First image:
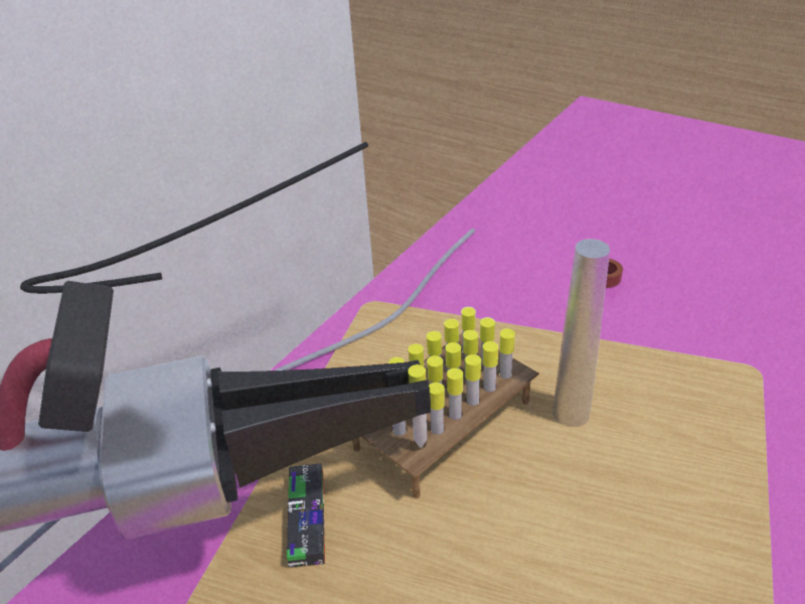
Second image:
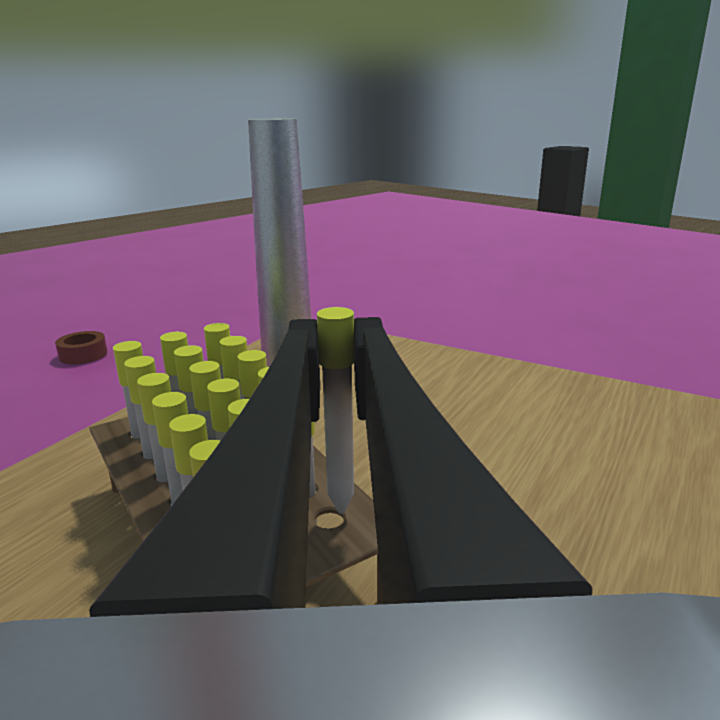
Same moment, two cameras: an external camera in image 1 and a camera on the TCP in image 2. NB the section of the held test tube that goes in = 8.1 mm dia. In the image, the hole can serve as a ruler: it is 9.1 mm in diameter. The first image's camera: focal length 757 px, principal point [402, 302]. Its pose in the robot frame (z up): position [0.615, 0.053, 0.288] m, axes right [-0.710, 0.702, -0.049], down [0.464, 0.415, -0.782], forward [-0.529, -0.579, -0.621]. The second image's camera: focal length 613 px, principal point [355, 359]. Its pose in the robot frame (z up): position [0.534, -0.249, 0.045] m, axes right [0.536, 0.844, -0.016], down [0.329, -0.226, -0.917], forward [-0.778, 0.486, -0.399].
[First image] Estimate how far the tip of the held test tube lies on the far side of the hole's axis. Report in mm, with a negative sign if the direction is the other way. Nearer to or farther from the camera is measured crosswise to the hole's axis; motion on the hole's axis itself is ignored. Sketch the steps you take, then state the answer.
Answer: The first image: tip at [420, 446], hole at [418, 443]
The second image: tip at [341, 511], hole at [329, 517]
Let g be the gap along the axis, d the offset away from the first image's camera, and s the offset to the right in the first image
s ≈ 1.4 mm
In the first image it looks -1.8 mm out along the axis: 0.66 g + 0.75 d = -1.8
In the second image it looks 3.8 mm across the axis (right is positive): -0.97 d + 0.25 s = 3.8
Solving: g = 1.3 mm, d = -3.6 mm
Answer: -3.6
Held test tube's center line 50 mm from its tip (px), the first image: [417, 388]
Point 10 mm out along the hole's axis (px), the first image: [417, 432]
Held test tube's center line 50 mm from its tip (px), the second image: [336, 361]
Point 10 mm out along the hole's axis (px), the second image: [327, 489]
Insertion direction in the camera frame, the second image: [0.02, 0.92, 0.40]
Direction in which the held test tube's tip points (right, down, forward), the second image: [0.02, 0.92, 0.40]
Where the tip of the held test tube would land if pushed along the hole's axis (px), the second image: [341, 515]
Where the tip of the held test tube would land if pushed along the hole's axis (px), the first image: [420, 447]
